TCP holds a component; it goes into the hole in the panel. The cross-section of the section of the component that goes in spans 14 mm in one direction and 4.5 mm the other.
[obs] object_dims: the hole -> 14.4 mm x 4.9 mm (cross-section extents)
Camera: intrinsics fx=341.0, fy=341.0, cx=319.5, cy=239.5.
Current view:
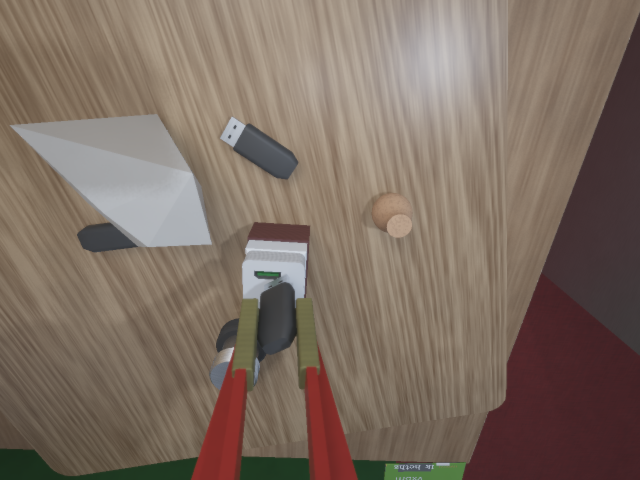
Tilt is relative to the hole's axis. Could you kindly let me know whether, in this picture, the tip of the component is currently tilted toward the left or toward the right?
The tip is tilted toward the left.

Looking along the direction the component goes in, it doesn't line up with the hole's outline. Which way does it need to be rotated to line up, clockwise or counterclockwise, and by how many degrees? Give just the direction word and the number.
clockwise 31.1

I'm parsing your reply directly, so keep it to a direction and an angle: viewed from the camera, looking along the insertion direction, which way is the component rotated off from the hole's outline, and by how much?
counterclockwise 31.1°

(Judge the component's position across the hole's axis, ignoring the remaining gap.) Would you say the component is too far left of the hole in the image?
No

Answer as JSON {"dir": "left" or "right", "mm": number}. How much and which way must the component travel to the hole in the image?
{"dir": "left", "mm": 6.0}

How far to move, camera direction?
2.3 mm toward the camera.

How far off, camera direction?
2.3 mm too far from the camera.

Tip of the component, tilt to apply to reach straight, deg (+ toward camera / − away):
-5.0°

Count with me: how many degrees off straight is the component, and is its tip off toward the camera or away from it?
5.0 degrees, toward the camera.
